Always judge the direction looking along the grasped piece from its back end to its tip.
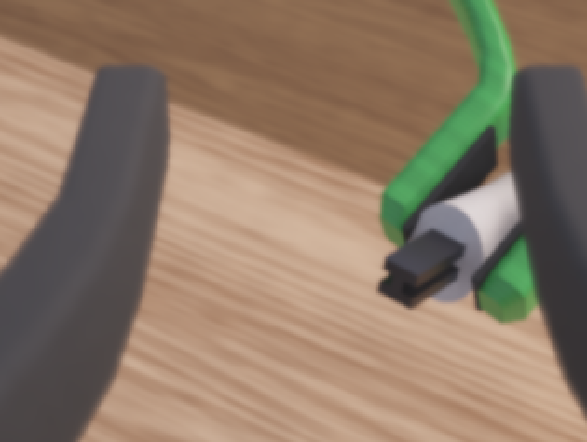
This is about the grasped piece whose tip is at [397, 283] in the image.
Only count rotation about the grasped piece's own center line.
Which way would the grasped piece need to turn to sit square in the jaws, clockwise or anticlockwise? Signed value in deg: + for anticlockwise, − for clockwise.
10
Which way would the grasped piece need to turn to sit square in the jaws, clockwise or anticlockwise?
Anticlockwise
